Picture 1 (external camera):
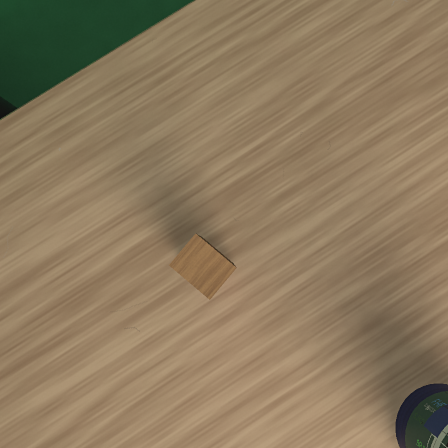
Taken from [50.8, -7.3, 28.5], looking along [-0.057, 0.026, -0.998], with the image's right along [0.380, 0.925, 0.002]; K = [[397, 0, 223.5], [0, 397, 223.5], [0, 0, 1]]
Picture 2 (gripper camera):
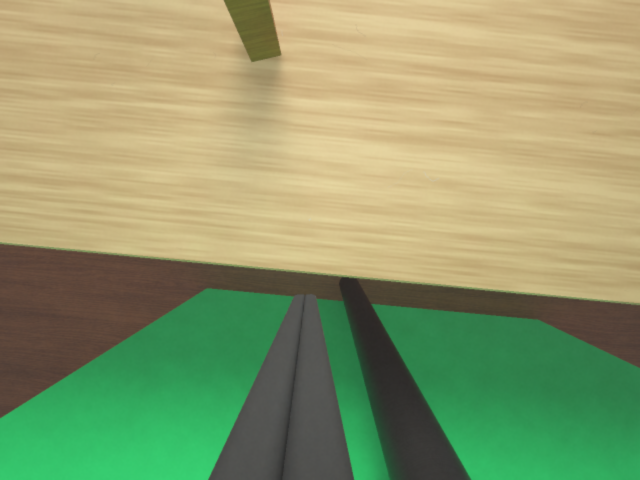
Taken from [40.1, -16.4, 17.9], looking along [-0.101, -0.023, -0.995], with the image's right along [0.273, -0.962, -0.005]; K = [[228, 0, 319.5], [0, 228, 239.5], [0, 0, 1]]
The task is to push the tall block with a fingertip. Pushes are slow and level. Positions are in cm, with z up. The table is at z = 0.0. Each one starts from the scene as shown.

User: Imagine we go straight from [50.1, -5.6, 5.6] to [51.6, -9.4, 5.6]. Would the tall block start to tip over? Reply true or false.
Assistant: true

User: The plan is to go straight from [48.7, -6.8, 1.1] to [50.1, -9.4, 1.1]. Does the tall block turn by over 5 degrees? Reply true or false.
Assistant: true
